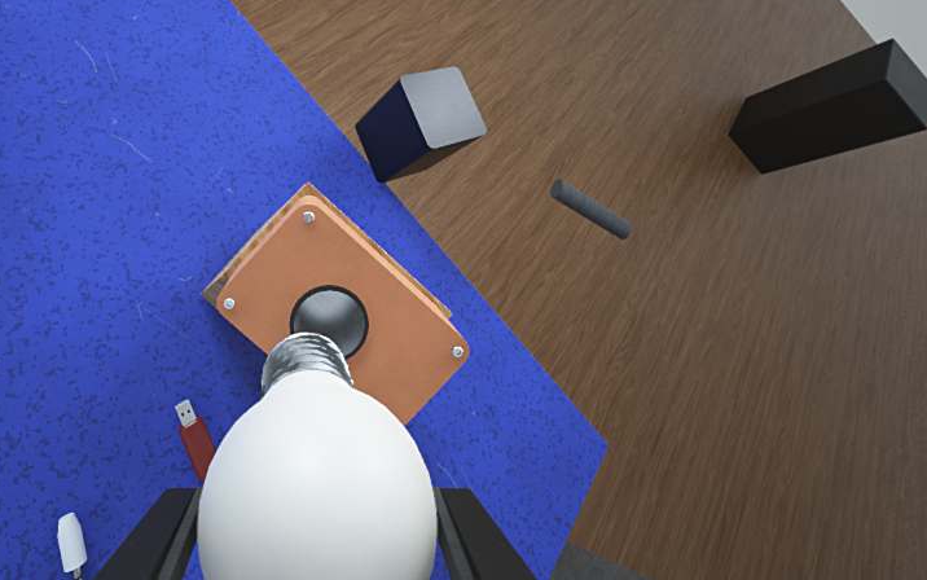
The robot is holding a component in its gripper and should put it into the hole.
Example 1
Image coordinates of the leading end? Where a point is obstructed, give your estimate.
[305, 371]

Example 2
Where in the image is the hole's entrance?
[329, 325]

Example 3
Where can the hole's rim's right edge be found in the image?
[364, 323]

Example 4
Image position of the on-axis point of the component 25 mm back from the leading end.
[309, 418]

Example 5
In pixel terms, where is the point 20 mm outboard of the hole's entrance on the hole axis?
[331, 347]

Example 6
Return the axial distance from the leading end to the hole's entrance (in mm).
37.2 mm

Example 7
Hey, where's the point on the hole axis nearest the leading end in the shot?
[334, 370]

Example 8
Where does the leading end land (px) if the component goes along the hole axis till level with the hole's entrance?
[306, 325]

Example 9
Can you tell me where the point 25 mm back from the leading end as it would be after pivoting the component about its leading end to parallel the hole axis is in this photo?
[303, 419]

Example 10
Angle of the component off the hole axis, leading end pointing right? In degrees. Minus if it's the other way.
-3
